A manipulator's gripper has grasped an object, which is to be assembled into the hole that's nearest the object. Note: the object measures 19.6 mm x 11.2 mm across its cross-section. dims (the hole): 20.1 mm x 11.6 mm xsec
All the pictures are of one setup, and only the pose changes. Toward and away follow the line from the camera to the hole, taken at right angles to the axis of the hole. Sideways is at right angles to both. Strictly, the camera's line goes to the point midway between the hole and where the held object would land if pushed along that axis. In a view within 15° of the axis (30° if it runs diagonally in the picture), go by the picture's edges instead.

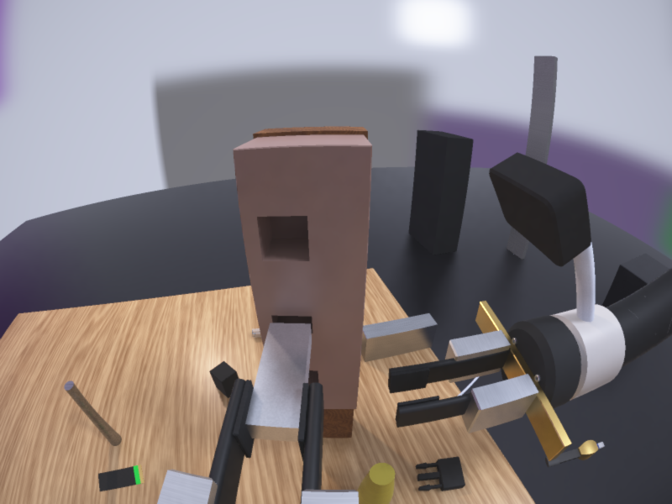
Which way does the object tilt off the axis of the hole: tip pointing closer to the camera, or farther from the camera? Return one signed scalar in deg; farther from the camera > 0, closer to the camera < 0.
0
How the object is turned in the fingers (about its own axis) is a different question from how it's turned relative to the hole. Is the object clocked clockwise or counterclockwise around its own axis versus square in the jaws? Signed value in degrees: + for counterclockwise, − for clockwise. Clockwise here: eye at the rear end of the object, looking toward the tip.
0
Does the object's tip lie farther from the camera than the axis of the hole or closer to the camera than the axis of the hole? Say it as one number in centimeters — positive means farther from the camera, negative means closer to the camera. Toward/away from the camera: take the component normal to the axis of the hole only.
0.00
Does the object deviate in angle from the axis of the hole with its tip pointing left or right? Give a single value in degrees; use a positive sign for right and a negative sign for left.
0
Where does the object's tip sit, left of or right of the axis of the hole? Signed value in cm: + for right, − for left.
0.00

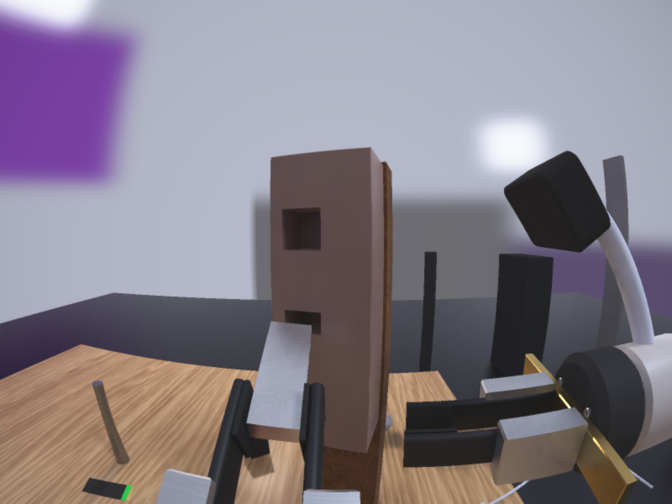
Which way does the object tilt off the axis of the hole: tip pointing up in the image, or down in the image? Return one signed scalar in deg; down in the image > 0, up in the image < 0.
-25
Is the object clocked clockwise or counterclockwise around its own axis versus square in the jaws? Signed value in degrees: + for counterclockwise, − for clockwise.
-6
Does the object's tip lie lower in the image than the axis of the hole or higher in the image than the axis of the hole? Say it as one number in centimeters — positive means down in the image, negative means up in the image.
0.26
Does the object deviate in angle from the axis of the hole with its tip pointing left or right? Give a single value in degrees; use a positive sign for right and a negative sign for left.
-15
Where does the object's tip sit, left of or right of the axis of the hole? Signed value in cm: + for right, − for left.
-0.20

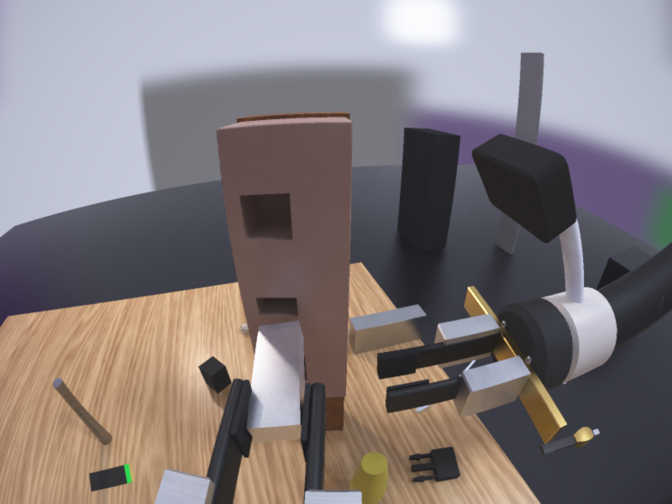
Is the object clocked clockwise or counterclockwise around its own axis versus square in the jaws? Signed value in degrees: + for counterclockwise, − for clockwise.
8
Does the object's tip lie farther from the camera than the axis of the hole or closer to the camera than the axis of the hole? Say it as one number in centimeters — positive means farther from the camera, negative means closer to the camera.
0.77
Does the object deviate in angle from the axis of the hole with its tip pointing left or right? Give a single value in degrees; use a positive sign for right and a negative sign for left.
-3
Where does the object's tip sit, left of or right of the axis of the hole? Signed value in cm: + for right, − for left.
0.41

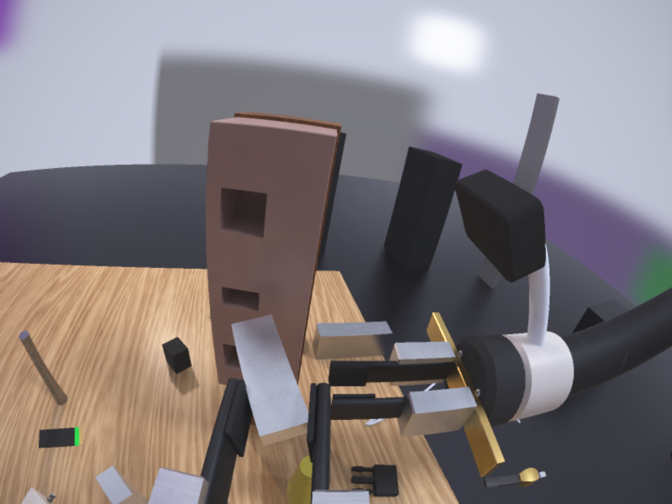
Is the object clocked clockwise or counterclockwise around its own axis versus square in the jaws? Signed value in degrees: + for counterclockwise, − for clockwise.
-2
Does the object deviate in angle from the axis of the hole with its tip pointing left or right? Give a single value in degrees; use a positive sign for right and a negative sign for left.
-24
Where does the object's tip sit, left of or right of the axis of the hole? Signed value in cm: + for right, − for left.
1.11

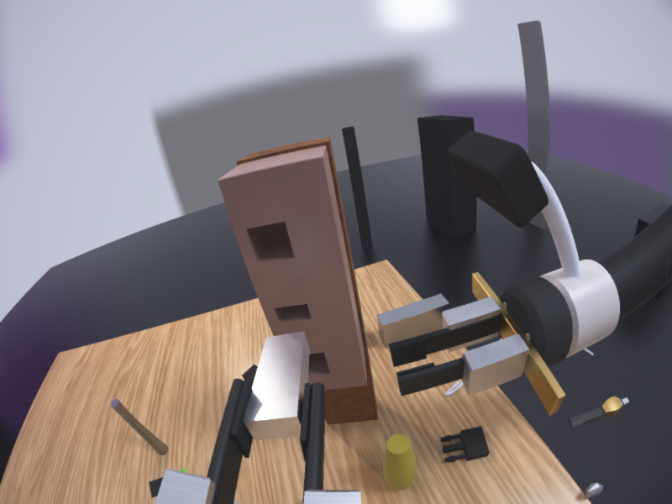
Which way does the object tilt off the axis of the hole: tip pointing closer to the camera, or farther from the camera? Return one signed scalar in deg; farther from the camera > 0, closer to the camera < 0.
11
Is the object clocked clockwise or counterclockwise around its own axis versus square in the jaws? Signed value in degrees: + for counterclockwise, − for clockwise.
11
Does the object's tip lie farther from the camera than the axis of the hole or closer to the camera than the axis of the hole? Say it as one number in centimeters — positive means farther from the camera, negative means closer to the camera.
-0.65
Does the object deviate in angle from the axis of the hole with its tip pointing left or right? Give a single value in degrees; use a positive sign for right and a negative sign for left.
0
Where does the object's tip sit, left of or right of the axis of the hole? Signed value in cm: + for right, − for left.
0.02

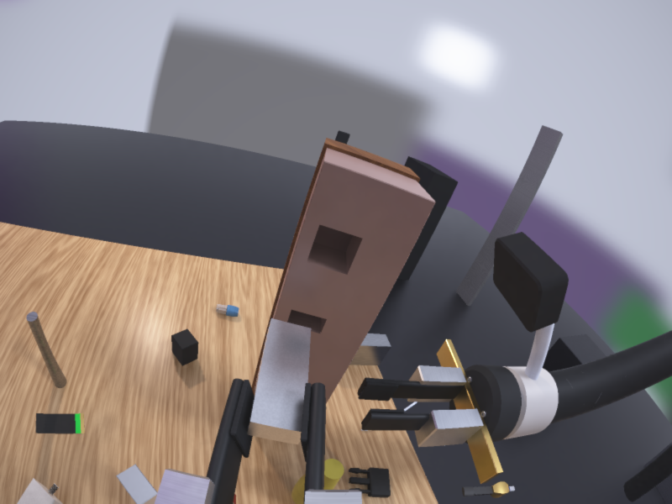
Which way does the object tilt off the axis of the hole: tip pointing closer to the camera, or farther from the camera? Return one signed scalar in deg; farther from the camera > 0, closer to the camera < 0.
0
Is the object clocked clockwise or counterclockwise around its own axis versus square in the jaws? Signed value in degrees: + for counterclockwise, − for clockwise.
-19
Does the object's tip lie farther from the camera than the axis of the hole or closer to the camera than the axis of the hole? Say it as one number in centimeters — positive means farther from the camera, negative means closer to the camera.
-0.85
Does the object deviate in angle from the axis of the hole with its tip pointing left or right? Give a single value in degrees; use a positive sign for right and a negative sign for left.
-1
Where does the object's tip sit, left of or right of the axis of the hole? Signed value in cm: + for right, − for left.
-0.83

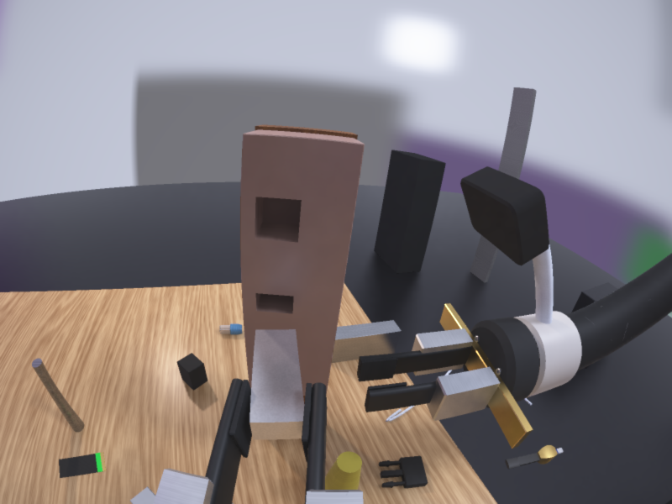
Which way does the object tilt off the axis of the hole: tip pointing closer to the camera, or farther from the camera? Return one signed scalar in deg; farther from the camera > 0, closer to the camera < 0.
5
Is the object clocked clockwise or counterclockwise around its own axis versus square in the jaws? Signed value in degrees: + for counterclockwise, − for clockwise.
-4
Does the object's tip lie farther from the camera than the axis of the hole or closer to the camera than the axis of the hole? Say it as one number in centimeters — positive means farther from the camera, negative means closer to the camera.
0.74
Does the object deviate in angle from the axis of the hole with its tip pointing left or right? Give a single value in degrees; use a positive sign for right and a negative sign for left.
-5
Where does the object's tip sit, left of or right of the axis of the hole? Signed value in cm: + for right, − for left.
0.35

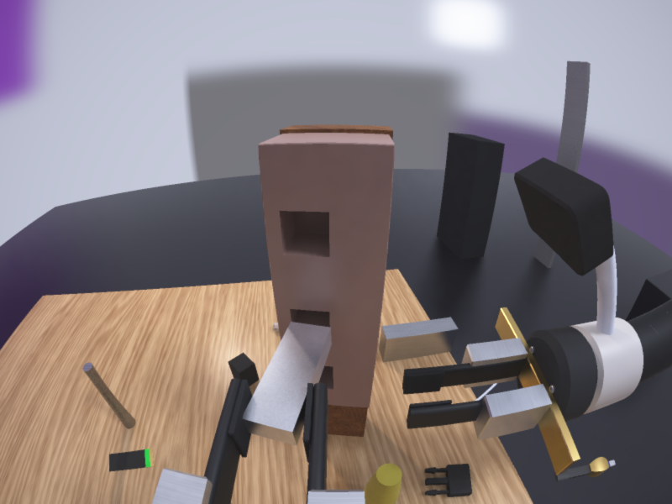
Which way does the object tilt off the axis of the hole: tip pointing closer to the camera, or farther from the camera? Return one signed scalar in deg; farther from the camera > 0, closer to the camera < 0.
-2
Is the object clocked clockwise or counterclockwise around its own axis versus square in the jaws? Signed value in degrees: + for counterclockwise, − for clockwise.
2
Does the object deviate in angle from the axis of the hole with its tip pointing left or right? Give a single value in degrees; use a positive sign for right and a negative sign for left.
6
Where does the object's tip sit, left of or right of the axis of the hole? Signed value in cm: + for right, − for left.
0.23
